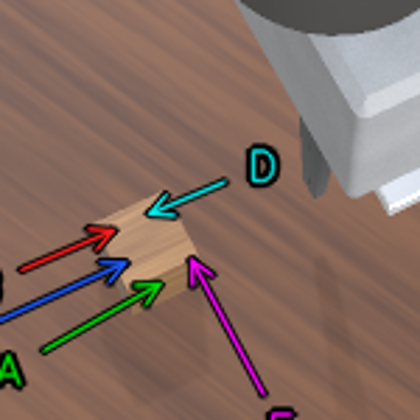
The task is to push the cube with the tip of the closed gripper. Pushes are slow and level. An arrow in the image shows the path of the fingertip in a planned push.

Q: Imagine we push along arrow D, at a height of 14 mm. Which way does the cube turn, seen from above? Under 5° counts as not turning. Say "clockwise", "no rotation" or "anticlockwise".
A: anticlockwise
